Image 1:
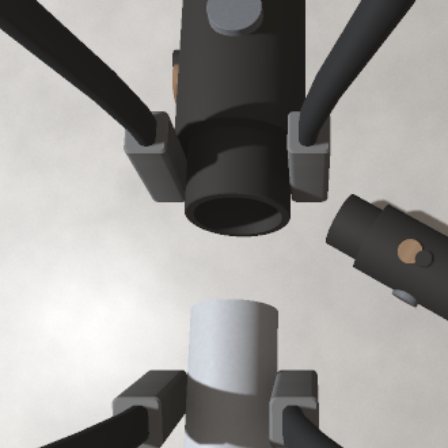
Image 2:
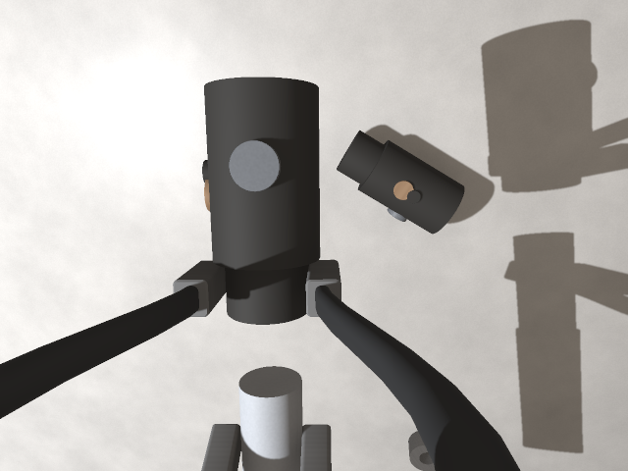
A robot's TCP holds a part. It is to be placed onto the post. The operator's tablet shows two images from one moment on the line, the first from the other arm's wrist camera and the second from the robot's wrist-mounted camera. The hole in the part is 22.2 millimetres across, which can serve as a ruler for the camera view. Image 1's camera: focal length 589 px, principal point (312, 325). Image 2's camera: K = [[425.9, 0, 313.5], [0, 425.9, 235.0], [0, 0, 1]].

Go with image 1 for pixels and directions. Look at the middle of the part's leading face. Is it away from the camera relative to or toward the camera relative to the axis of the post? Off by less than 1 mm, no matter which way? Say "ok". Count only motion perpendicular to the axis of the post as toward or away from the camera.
ok
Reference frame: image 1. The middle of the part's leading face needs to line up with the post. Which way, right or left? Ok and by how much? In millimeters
0.0 mm
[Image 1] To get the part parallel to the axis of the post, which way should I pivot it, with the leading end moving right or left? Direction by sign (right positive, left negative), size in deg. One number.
0.0
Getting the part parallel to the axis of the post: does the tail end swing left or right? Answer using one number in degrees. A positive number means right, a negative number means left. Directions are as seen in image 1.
0.0
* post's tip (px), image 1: (234, 311)
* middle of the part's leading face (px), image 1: (238, 217)
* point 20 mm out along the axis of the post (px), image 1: (237, 234)
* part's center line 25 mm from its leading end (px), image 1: (240, 129)
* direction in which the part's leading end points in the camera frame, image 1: [0.00, 0.97, -0.24]
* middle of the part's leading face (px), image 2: (268, 309)
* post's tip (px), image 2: (270, 380)
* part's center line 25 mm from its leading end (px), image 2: (266, 234)
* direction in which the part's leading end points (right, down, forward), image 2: [0.01, 0.99, 0.16]
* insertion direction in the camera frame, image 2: [0.01, 0.99, 0.16]
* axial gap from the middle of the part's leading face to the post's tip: 24.7 mm
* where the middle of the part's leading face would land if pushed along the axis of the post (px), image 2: (270, 380)
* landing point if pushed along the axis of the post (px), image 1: (234, 311)
